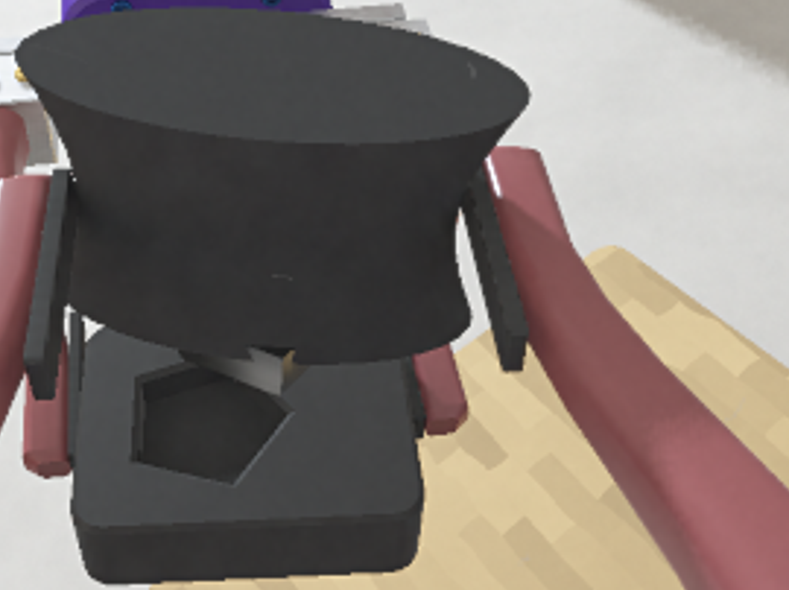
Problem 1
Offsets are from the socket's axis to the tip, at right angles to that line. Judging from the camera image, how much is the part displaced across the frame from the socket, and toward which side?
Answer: 9 mm toward the right

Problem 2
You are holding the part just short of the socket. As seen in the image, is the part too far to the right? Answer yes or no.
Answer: Yes

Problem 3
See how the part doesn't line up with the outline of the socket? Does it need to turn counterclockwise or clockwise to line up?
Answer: counterclockwise

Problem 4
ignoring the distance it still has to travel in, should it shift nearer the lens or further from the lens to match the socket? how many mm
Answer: further from the lens, 6 mm

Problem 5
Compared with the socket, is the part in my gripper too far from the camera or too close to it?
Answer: It's too close to the camera.

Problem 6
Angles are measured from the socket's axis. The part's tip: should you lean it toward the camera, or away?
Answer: toward

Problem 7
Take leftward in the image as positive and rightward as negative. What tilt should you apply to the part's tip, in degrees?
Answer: -3°
